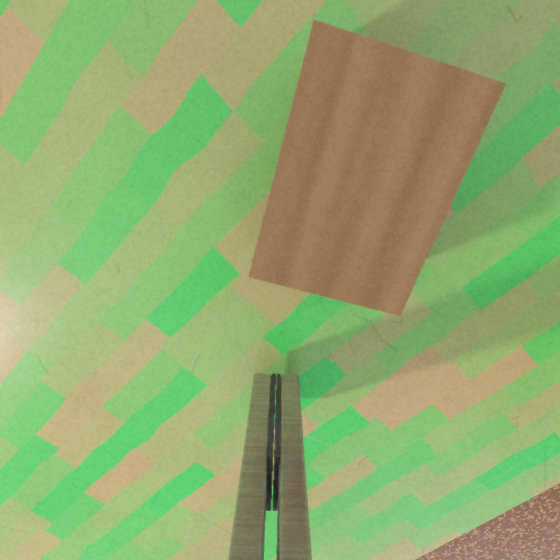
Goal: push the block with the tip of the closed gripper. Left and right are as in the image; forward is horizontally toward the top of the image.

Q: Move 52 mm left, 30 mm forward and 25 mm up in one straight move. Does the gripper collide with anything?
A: No.

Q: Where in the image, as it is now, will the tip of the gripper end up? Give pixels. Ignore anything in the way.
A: (2, 359)
